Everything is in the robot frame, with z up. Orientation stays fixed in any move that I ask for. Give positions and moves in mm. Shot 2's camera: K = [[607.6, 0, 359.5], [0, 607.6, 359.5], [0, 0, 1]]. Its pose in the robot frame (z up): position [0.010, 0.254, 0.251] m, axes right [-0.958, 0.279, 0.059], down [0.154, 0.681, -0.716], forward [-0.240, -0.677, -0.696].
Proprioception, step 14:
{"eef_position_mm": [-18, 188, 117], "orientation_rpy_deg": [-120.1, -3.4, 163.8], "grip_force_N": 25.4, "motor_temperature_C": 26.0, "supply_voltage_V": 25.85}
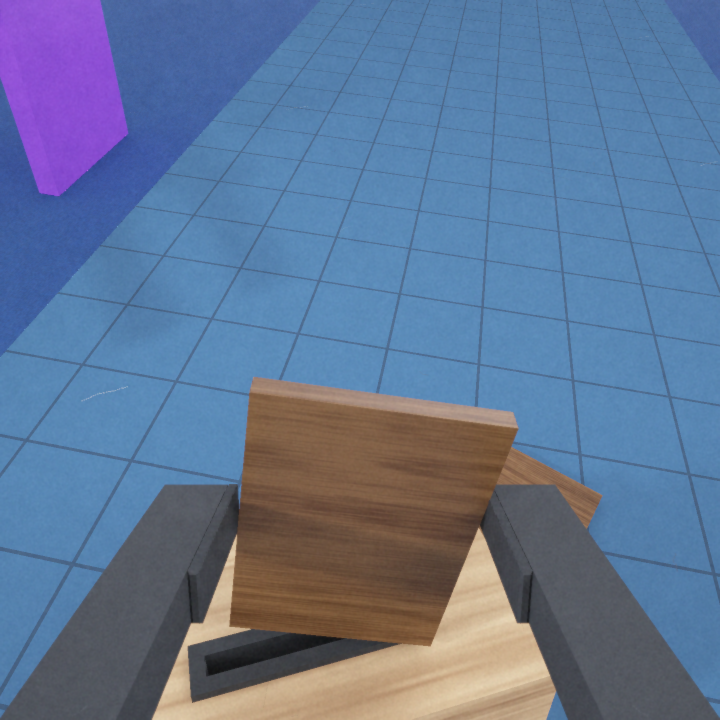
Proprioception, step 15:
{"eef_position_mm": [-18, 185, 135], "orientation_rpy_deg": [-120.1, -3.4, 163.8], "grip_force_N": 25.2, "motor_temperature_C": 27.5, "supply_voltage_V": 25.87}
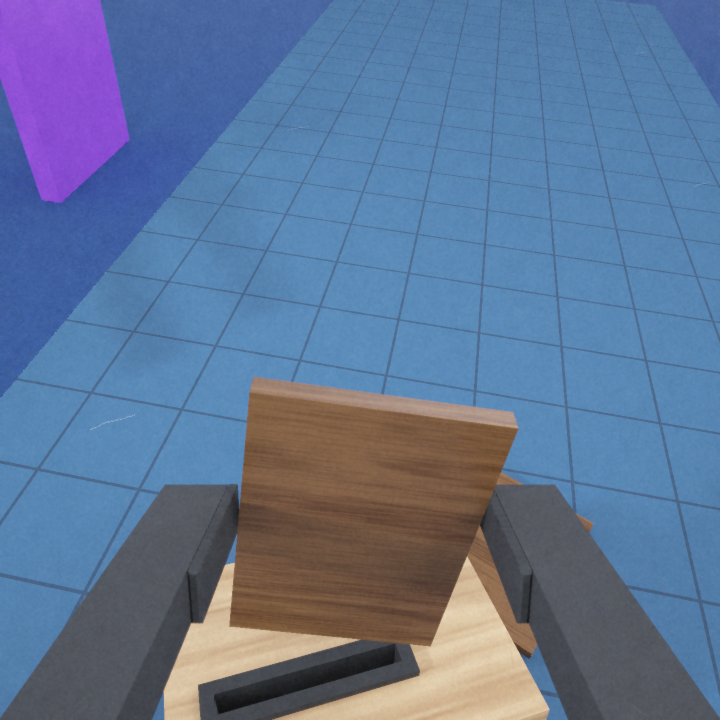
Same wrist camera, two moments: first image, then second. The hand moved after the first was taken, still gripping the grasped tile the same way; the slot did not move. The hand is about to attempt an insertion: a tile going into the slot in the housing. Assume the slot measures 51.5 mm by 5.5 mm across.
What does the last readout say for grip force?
25.2 N
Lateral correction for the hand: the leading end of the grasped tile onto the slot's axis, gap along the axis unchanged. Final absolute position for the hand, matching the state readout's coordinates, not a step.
[-12, 183, 135]
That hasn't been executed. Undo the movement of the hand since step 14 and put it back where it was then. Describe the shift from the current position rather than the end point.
[0, 3, -18]
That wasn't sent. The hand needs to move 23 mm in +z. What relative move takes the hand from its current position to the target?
[0, 0, 23]
